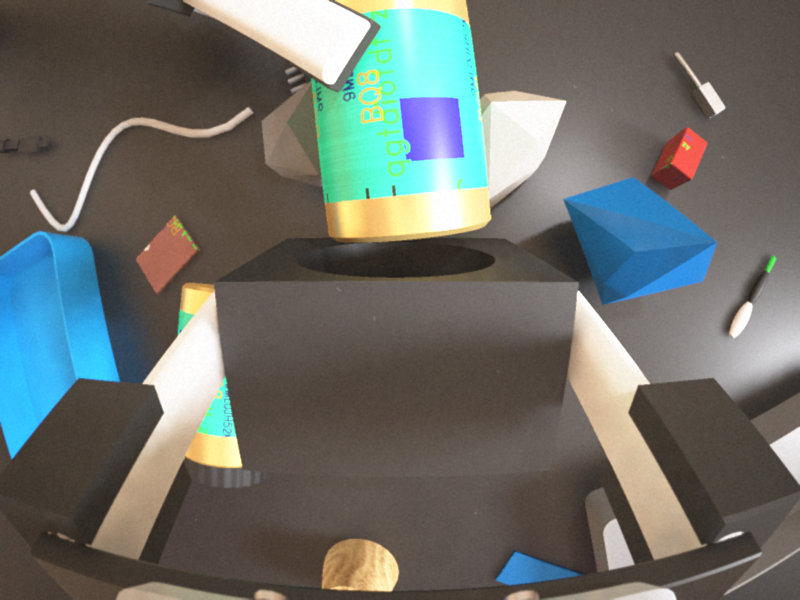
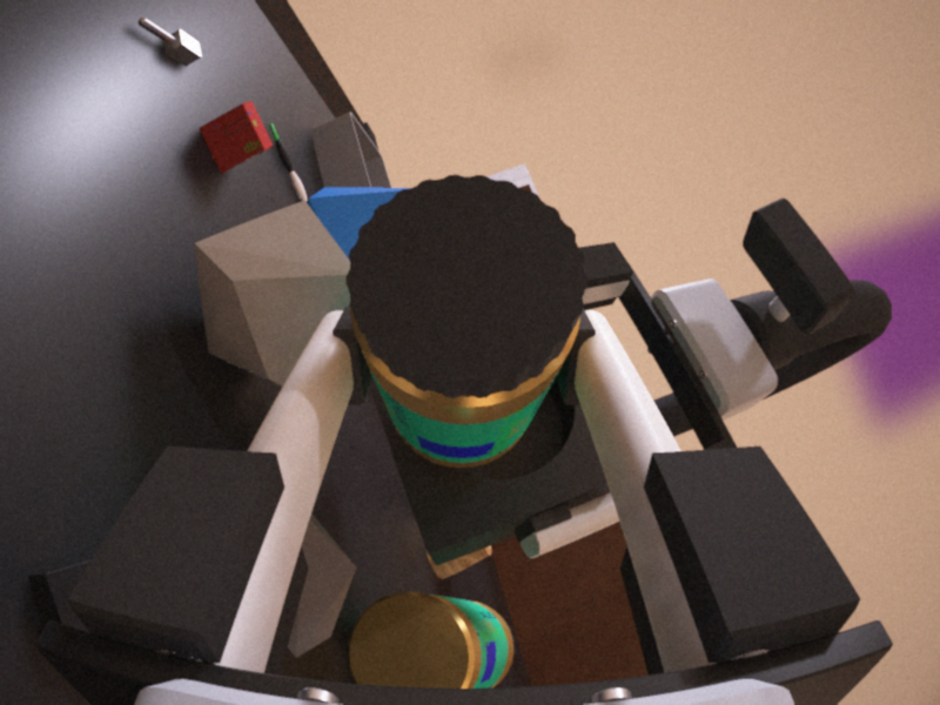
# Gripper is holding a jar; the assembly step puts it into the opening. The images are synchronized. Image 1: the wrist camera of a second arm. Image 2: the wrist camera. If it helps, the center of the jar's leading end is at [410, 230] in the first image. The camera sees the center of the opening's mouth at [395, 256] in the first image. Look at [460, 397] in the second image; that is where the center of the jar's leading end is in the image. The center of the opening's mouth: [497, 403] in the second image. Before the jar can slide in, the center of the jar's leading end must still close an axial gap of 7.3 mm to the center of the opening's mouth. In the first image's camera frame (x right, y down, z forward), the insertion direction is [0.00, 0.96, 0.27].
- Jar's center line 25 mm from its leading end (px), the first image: [403, 164]
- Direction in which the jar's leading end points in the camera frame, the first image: [0.10, 0.96, 0.25]
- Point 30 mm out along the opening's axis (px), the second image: [502, 373]
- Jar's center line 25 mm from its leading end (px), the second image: [461, 378]
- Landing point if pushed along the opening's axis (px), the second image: [461, 403]
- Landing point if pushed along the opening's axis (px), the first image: [410, 249]
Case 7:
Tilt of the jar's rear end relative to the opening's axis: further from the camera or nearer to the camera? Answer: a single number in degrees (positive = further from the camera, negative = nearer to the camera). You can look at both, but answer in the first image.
1
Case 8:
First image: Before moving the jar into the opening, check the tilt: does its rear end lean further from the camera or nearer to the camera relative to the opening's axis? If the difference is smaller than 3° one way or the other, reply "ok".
ok
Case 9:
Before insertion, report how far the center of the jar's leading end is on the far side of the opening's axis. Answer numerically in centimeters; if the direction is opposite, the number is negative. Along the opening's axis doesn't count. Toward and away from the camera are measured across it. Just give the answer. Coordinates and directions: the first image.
1.53
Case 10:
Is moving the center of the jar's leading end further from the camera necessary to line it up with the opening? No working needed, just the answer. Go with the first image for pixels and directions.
No
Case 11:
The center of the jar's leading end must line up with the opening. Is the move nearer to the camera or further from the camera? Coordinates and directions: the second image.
Further
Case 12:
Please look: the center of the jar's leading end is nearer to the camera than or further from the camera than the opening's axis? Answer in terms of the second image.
Nearer
